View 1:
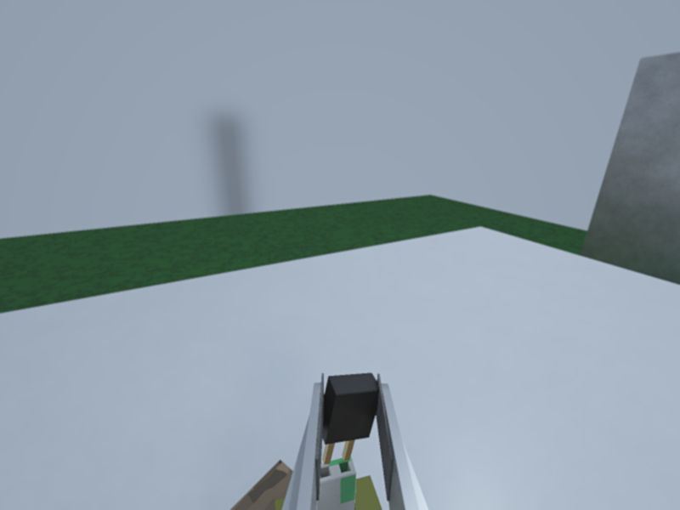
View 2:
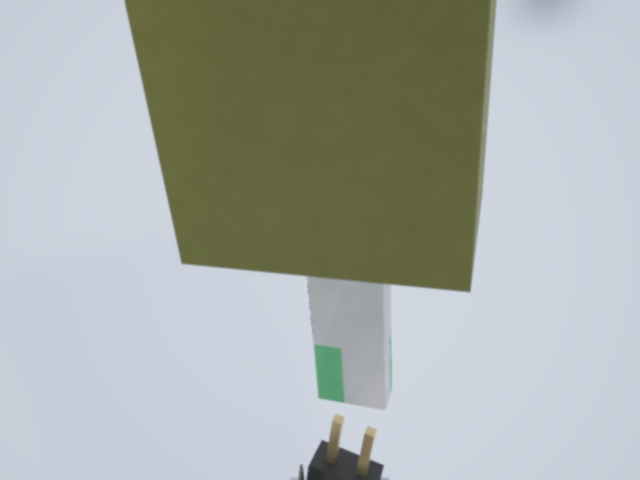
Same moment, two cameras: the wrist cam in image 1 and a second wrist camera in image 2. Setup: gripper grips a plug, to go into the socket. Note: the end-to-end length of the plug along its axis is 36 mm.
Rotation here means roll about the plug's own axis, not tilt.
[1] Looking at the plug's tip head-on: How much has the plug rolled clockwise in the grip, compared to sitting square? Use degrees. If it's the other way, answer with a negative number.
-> 19

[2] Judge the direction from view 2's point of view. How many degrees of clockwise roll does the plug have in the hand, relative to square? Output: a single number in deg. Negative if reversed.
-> 19
